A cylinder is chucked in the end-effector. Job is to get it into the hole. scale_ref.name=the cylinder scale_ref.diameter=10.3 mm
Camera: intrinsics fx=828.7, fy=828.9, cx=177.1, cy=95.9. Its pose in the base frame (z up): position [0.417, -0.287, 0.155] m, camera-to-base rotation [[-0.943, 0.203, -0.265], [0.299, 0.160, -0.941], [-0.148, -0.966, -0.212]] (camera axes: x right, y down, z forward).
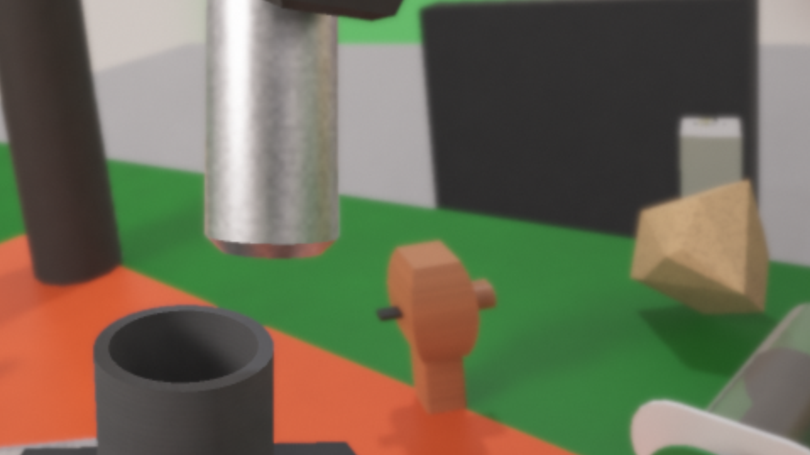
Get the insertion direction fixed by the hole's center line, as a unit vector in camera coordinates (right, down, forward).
[0.02, 0.98, 0.19]
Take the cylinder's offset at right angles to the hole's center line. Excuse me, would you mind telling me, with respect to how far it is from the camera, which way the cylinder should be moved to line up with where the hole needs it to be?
Farther from the camera
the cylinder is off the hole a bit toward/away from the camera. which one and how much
toward, 2.6 mm
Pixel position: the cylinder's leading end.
(270, 250)
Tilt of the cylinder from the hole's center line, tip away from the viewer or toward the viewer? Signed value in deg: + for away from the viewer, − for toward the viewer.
-13
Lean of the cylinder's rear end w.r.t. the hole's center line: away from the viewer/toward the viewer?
away
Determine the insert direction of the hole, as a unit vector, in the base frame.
[0.13, -0.01, -0.99]
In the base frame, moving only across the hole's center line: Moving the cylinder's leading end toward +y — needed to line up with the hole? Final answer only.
no
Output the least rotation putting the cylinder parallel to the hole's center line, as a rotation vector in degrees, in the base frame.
[-12, 6, -2]
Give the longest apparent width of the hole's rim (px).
150
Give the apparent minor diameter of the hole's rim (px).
72
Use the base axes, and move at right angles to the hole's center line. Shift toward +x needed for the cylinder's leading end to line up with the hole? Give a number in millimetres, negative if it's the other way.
+5.7
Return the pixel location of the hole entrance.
(183, 343)
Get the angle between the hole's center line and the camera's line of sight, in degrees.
63
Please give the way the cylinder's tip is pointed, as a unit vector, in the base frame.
[0.22, 0.20, -0.95]
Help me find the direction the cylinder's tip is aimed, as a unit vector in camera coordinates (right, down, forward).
[-0.01, 1.00, -0.04]
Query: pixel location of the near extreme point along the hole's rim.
(179, 382)
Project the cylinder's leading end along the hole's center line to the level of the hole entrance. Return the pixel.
(270, 359)
